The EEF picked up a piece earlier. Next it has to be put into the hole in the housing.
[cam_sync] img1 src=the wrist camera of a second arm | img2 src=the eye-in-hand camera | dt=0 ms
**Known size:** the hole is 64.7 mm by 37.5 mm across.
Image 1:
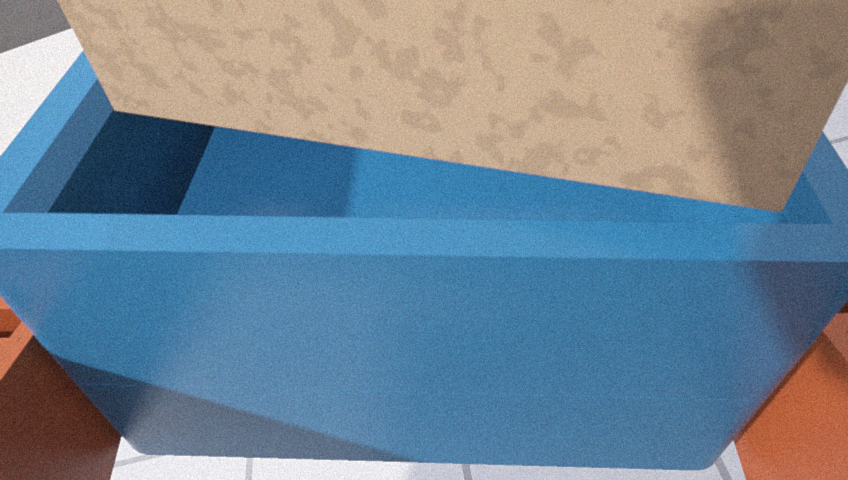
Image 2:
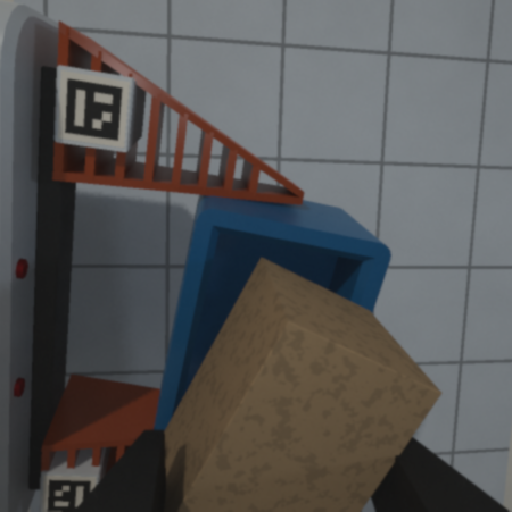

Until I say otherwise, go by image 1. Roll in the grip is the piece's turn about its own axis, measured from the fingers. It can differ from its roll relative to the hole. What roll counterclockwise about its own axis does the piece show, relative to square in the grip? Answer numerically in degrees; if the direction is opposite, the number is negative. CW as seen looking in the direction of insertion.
-27
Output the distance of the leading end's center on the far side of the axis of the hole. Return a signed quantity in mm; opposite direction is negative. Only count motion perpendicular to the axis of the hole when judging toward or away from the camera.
-0.3
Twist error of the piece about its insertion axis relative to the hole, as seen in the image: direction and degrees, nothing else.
clockwise 15°
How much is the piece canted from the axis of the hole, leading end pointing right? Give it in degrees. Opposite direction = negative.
3
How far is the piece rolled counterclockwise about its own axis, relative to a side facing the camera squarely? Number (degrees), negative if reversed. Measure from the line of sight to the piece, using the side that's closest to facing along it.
-17
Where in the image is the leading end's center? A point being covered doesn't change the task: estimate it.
[451, 57]
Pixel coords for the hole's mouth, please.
[417, 77]
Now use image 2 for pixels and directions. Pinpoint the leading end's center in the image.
[260, 379]
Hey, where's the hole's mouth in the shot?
[263, 362]
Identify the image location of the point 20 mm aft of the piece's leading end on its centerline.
[271, 427]
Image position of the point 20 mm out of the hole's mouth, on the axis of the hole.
[272, 411]
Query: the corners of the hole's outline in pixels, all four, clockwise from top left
[219, 234], [365, 263], [299, 468], [171, 452]
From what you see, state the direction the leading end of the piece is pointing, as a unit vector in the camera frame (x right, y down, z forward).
[-0.09, -0.26, 0.96]
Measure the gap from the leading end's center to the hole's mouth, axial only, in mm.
2.5
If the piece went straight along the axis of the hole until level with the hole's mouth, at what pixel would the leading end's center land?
[259, 374]
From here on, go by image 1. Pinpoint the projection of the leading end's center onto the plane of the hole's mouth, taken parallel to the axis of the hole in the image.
[451, 79]
